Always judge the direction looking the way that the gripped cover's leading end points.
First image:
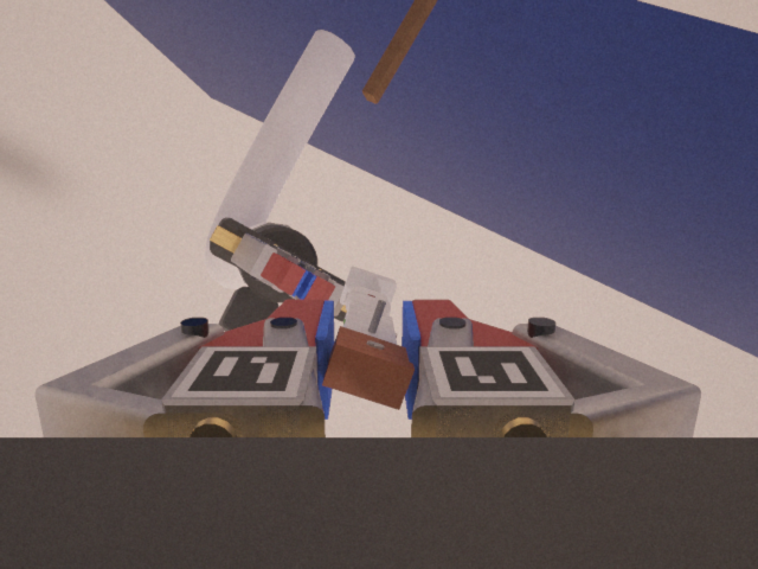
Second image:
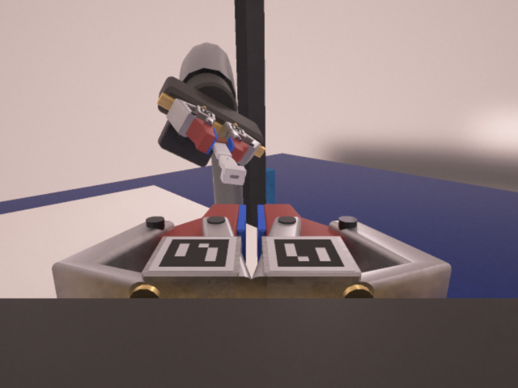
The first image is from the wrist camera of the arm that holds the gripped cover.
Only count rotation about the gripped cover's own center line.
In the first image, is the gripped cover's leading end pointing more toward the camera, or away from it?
away

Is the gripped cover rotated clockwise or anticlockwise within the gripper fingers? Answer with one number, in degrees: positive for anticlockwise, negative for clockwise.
-19

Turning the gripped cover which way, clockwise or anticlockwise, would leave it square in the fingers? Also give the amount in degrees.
anticlockwise, 19 degrees
